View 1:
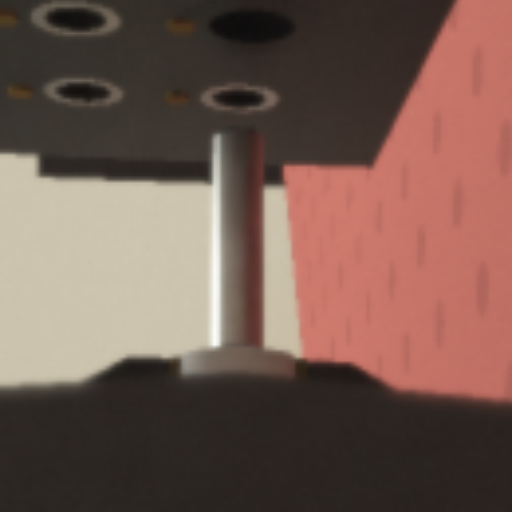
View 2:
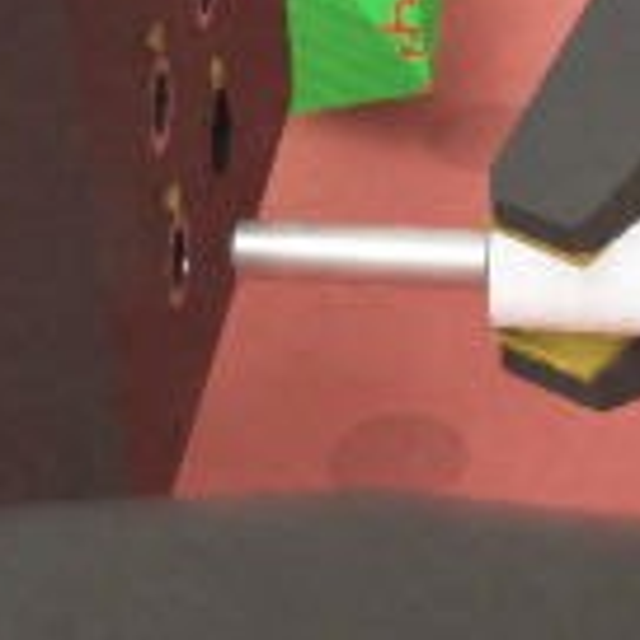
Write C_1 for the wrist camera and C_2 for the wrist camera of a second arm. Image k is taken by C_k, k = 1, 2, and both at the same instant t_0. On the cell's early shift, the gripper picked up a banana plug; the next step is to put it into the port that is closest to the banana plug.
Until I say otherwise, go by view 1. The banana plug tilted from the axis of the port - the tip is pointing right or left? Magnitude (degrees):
1.0 deg left
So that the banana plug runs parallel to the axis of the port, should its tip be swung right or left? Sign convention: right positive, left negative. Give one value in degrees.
+1.0
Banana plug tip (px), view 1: (239, 131)
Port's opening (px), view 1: (239, 98)
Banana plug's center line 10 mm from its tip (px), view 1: (238, 254)
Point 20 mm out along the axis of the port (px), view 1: (233, 343)
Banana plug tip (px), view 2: (230, 248)
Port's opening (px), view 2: (177, 259)
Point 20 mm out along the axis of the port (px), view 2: (474, 270)
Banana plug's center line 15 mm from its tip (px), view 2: (452, 259)
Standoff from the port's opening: 3 mm
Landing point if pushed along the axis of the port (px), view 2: (182, 246)
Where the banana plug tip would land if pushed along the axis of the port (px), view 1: (240, 91)
